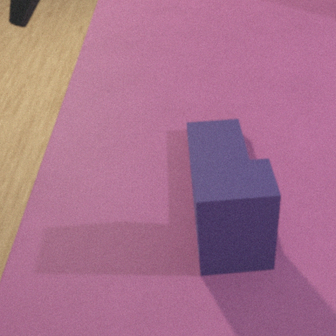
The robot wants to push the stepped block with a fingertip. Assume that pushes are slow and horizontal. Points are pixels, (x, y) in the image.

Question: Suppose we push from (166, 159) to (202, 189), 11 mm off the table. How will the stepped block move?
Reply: It slides, and turns clockwise by about 10° (seen from above).
